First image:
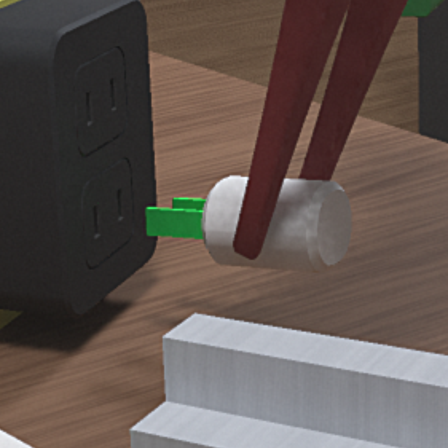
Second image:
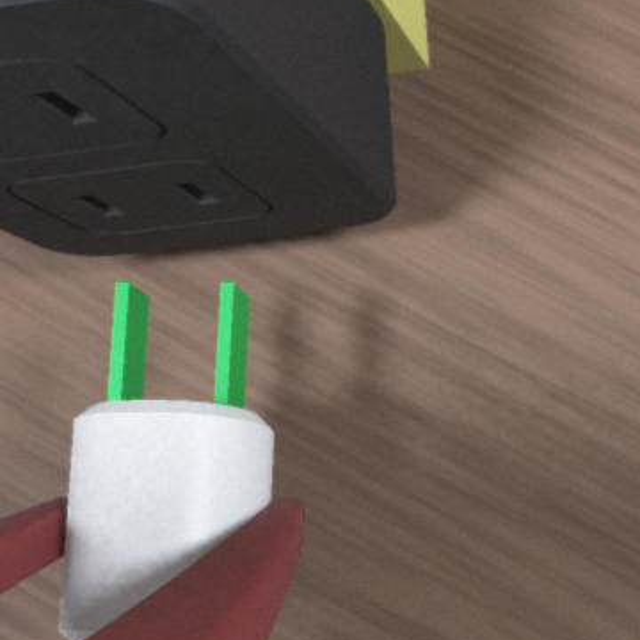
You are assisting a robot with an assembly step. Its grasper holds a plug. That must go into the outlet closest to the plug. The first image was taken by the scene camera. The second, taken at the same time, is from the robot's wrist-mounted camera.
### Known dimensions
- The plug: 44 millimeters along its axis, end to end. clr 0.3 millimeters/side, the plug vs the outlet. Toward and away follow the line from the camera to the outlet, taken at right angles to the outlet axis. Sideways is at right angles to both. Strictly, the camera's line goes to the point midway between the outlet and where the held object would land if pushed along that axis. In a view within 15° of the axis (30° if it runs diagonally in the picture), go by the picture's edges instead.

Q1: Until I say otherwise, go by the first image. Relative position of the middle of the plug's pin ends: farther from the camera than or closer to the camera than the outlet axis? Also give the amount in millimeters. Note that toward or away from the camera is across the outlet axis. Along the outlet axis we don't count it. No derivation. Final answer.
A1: 4 mm farther
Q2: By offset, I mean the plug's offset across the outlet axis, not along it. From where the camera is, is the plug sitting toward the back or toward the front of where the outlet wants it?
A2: back
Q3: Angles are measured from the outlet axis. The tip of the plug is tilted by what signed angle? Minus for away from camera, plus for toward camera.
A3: -6°
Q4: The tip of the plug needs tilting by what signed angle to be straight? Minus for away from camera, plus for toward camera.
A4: +6°
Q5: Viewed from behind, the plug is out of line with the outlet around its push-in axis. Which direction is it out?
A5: Clockwise
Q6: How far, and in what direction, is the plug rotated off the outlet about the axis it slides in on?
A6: 7 degrees clockwise
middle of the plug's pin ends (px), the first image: (160, 216)
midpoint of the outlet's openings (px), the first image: (108, 212)
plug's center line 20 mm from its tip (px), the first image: (237, 220)
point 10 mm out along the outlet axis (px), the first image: (147, 216)
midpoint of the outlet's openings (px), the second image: (146, 200)
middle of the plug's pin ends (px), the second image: (185, 287)
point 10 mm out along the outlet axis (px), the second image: (149, 278)
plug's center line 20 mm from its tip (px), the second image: (175, 446)
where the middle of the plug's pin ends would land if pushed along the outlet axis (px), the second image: (180, 199)
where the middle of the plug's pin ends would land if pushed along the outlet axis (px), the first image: (116, 212)
